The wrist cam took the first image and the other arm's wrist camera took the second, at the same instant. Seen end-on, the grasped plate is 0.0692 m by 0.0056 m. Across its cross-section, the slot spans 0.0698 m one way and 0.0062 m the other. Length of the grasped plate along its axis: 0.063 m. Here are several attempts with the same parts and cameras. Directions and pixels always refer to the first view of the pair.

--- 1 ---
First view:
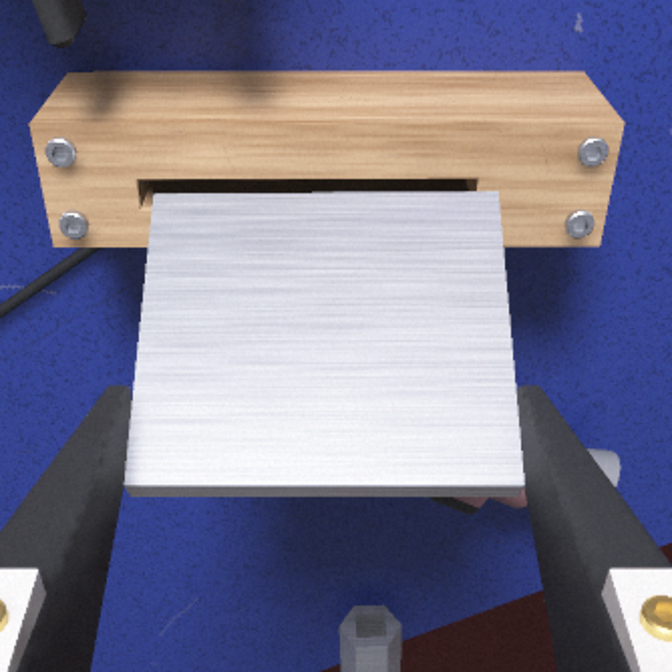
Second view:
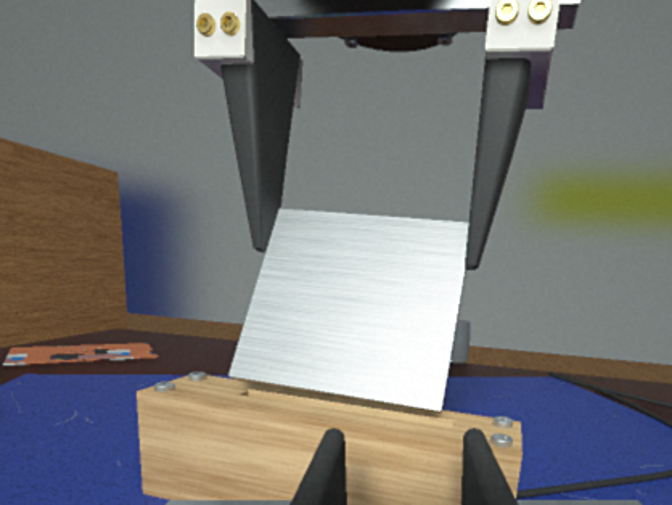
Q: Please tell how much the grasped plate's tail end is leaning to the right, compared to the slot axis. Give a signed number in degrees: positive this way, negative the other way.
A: -0.3
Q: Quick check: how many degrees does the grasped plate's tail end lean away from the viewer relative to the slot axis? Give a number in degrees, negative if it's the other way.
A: 28.4
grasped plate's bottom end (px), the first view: [325, 200]
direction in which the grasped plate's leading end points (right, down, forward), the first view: [0.01, -0.91, 0.41]

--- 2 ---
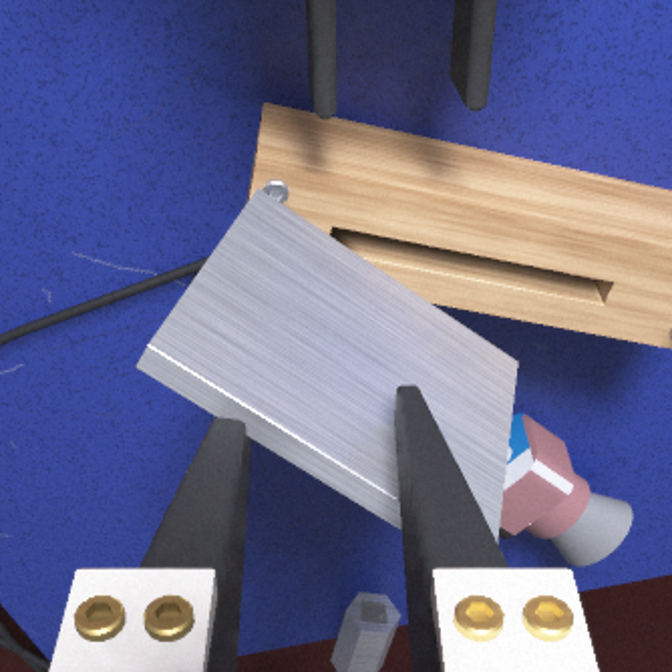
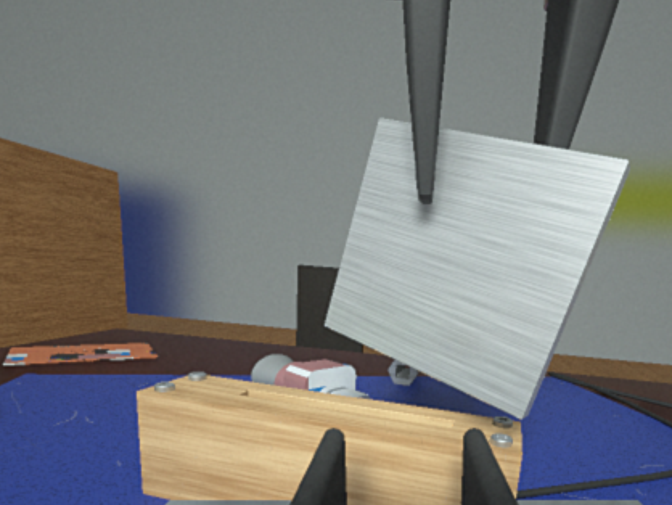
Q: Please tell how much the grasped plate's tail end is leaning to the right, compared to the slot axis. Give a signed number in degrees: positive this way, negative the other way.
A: -12.1
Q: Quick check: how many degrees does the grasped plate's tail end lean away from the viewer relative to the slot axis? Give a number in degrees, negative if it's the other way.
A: -5.3
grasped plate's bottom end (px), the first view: [385, 286]
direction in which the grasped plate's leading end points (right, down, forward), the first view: [0.22, -0.61, 0.76]
